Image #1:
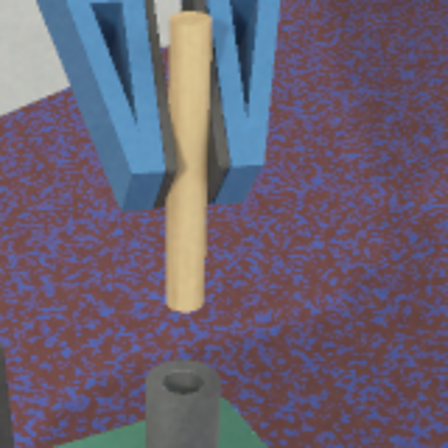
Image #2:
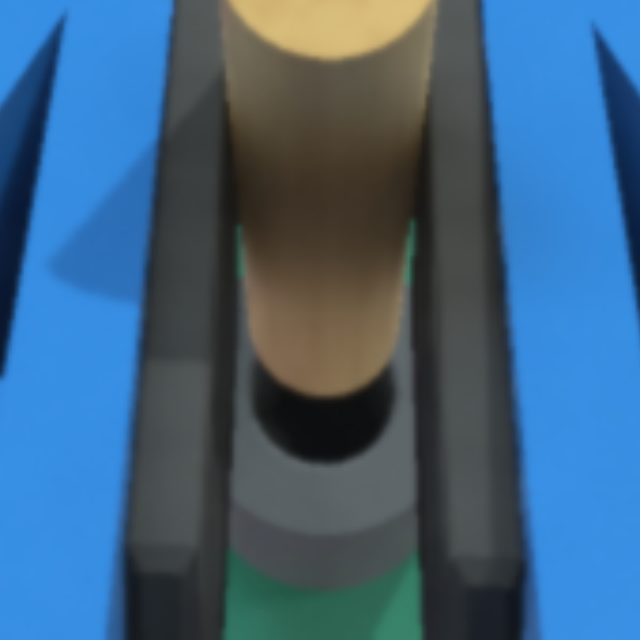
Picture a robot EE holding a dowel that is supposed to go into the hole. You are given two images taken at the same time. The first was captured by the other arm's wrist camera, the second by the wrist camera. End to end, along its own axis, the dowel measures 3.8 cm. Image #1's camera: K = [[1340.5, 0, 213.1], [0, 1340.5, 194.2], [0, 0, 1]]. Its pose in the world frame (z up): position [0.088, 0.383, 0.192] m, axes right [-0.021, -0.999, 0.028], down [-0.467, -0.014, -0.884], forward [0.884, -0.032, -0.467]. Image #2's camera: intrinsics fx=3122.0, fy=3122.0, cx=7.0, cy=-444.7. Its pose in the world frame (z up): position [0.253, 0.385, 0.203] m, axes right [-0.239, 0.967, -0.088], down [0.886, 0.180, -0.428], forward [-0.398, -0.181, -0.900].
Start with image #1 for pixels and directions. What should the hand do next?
It's lined up and straight, so guide it straight in.
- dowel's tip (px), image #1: [184, 301]
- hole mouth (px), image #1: [183, 381]
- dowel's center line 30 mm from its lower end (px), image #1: [189, 83]
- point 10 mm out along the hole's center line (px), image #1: [184, 317]
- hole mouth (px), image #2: [322, 390]
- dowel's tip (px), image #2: [323, 319]
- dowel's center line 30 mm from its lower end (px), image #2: [327, 55]
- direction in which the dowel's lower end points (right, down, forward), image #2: [0.09, 0.43, 0.90]
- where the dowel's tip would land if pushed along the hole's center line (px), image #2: [322, 391]
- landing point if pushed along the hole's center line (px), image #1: [183, 381]
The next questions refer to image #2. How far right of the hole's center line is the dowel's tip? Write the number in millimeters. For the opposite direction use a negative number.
0.0
